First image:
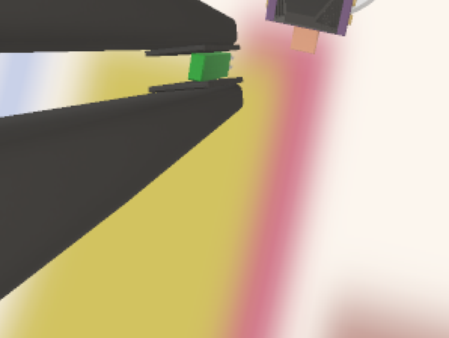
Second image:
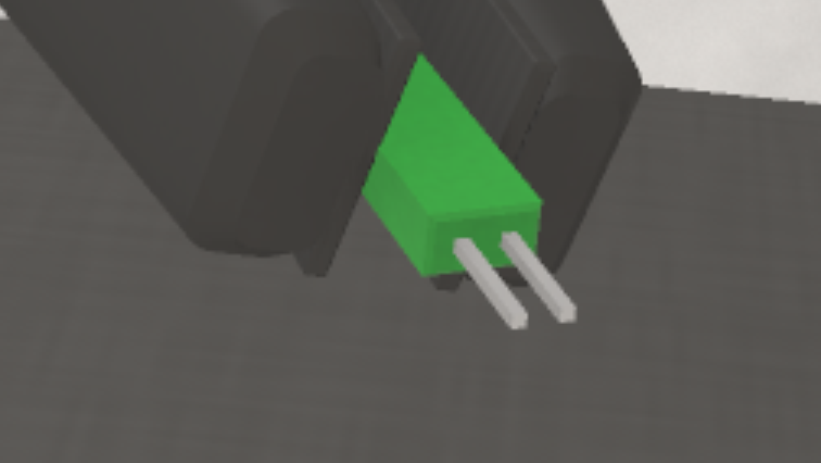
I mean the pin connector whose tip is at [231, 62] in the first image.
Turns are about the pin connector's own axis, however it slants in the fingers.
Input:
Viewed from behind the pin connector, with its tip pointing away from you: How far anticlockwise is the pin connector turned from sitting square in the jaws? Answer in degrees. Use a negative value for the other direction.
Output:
-15
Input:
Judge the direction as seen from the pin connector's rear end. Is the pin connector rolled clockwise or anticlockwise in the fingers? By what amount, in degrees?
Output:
clockwise, 15°
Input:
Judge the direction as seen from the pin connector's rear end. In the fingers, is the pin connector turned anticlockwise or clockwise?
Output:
clockwise
